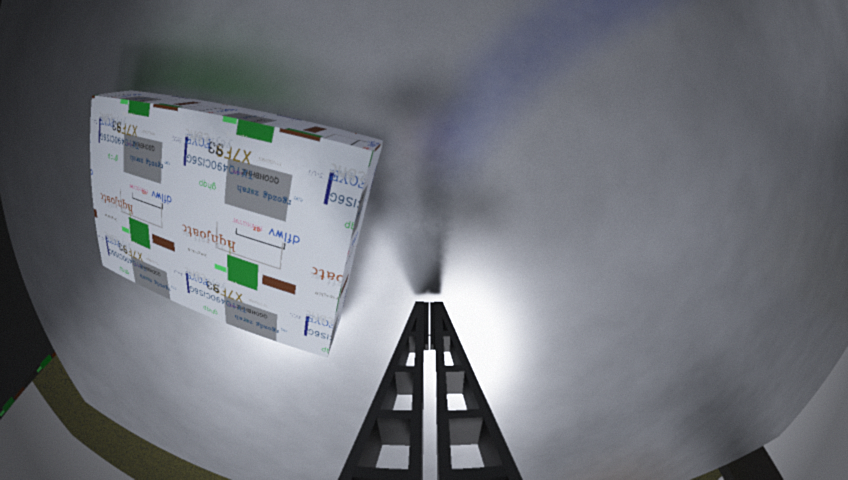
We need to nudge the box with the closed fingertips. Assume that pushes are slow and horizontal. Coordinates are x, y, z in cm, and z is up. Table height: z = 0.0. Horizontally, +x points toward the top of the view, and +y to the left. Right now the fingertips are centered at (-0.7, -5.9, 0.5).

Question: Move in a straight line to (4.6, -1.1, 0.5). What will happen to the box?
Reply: It slides, and turns counterclockwise by about 15° (seen from above).

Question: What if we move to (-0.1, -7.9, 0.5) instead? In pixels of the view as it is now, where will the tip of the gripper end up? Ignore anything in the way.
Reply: (473, 294)
